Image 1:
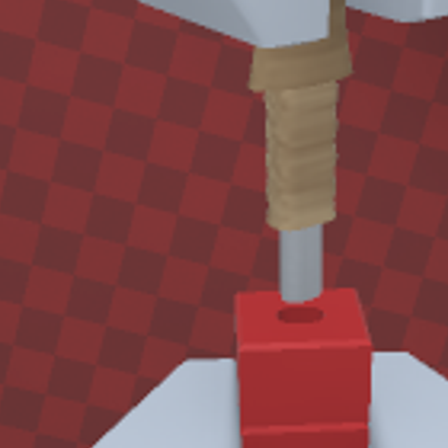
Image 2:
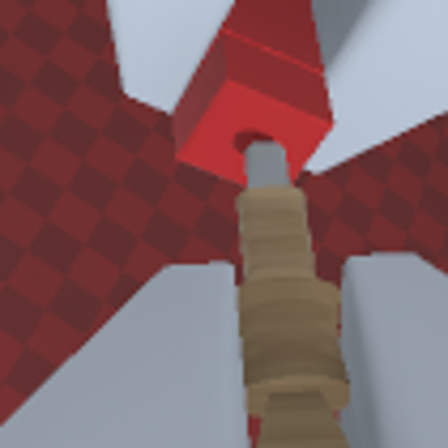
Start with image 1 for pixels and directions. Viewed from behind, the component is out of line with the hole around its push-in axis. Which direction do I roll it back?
Clockwise
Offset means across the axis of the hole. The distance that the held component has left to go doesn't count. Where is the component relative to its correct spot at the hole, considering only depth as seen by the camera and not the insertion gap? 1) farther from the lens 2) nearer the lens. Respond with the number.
2
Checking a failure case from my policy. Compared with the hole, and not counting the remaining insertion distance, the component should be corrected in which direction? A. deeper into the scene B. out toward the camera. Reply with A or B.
A
